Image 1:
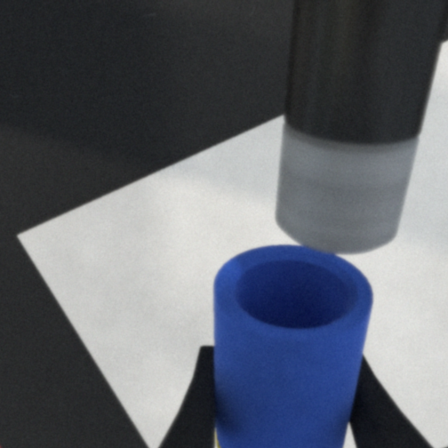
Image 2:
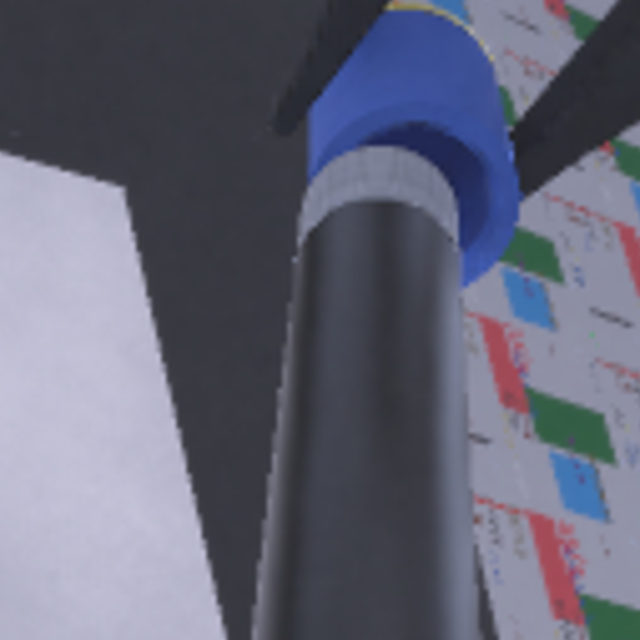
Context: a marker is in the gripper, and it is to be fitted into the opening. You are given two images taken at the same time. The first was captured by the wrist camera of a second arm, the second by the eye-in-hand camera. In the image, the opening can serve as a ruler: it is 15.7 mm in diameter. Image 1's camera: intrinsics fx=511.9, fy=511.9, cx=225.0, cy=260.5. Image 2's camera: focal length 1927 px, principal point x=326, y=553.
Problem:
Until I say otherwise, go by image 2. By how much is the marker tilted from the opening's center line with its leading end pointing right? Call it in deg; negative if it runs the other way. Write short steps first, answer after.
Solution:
Leading end at x=379, y=216
50 mm back along its center line: x=371, y=484
If it were straight, that would be at x=394, y=482
The difference has a component of 23.8 px left
At about 13.31 px/mm, that's 23.8 / 13.31 = 1.8 mm
Its back end leans asin(1.8 / 50) = 2° that way, so its leading end points right
Answer: 2

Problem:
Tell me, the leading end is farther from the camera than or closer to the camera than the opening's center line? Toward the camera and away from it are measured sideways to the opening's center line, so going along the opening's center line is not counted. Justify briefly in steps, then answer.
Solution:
Image 2: leading end at x=379, y=216, opening at x=414, y=204
Image 1: leading end at x=334, y=227, opening at x=292, y=286
Let g be the gap along the axis, d the offset away from image 2's camera, and s the offset to the right in image 2
s ≈ -3.5 mm
In image 2 it looks 0.8 mm out along the axis: 0.39 g + 0.92 d + 0.02 s = 0.8
In image 1 it looks 7.9 mm out along the axis: 0.81 g + 0.39 d - 0.45 s = 7.9
Solving: g = 9.2 mm, d = -3.0 mm
Answer: Closer

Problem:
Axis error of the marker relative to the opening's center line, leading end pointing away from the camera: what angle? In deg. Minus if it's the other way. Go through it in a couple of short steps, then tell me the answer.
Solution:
Leading end at x=379, y=216
50 mm back along its center line: x=371, y=484
If it were straight, that would be at x=394, y=482
The difference has a component of 0.2 px farther from the camera
At about 11.41 px/mm, that's 0.2 / 11.41 = 0.0 mm
Its back end leans asin(0.0 / 50) = 0° that way
Answer: 0

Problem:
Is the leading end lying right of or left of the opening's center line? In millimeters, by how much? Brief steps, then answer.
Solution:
Leading end at x=379, y=216, opening at x=414, y=204
Gap along the axis ≈ 9.3 mm
Pushed straight in, it lands at x=377, y=179
Its miss has a component of 34.6 px left
Scale that way ≈ 9.89 px/mm
Offset = 34.6 / 9.89 = 3.5 mm
Answer: Left, 3.5 mm
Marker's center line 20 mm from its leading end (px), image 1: x=360, y=60
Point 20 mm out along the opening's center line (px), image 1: x=304, y=146
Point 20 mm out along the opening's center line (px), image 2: x=422, y=289
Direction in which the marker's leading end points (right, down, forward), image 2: [0.04, -0.55, 0.83]
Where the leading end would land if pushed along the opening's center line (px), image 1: x=326, y=286

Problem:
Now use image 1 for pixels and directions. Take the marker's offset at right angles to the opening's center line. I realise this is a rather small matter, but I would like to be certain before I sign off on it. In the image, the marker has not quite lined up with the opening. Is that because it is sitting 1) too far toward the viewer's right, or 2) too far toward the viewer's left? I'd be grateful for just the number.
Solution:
1

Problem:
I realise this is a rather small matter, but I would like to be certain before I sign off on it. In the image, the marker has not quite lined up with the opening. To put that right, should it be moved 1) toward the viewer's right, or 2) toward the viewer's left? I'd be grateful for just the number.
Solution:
2
